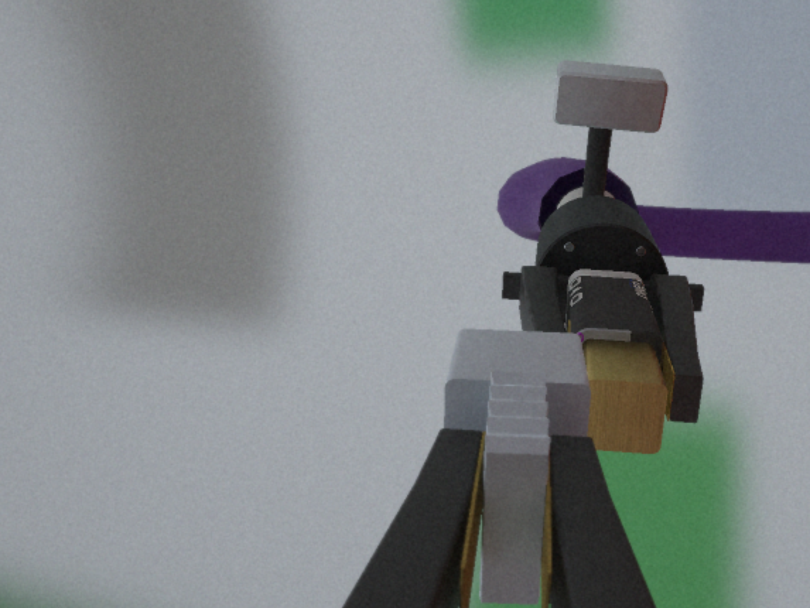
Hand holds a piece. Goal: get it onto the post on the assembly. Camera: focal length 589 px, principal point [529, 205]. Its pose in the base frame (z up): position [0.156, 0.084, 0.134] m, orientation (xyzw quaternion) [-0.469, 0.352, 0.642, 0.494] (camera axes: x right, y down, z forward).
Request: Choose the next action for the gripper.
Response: Tilt the piece's rear end 3° left, pivoting on its leading end. Shift the piece 31.1 mm right and 26.7 mm away from the camera. Then guide it straight on.

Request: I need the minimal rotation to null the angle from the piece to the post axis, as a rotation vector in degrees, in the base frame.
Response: [-3, 0, 0]

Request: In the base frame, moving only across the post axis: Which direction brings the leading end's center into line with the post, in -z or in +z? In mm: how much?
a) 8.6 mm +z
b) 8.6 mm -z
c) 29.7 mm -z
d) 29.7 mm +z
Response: c

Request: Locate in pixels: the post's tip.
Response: [623, 417]

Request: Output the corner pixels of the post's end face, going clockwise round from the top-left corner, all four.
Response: [586, 378], [668, 384], [659, 454], [580, 449]

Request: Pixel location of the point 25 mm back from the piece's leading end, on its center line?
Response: [515, 445]

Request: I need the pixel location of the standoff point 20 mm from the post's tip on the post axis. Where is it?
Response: [631, 459]

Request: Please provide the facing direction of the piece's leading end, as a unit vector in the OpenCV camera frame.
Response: [-0.01, -0.26, 0.97]

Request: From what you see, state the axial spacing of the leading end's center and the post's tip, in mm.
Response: 22.9

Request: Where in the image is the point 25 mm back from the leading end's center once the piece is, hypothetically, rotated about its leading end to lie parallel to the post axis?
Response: [509, 444]

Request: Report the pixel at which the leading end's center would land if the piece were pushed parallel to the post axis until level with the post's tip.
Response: [521, 345]
